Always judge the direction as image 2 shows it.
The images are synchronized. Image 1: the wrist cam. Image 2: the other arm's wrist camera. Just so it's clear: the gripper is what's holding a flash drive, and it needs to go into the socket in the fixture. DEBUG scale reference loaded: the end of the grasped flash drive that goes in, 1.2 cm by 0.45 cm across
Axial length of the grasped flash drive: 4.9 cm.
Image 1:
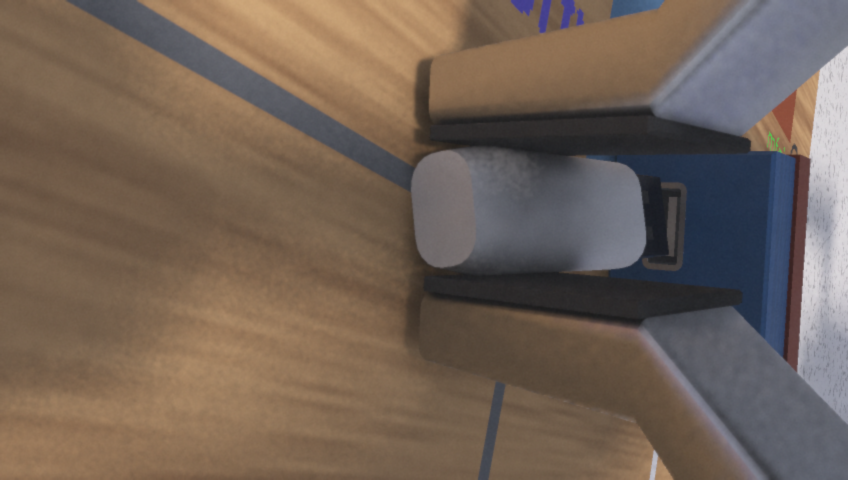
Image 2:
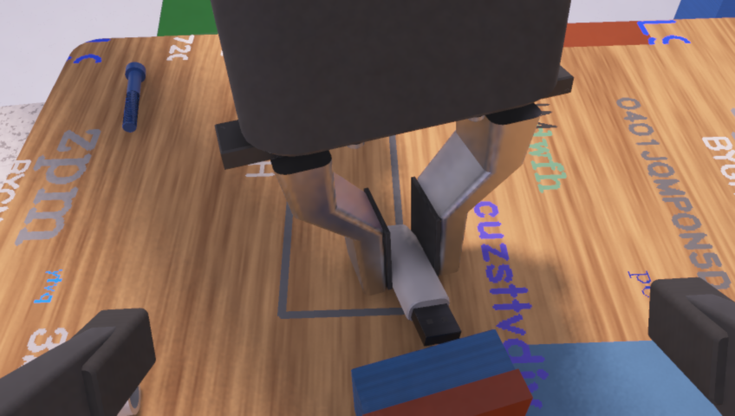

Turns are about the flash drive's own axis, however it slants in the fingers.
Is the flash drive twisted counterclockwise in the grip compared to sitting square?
no
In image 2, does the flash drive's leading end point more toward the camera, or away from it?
toward
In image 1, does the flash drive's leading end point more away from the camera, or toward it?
away
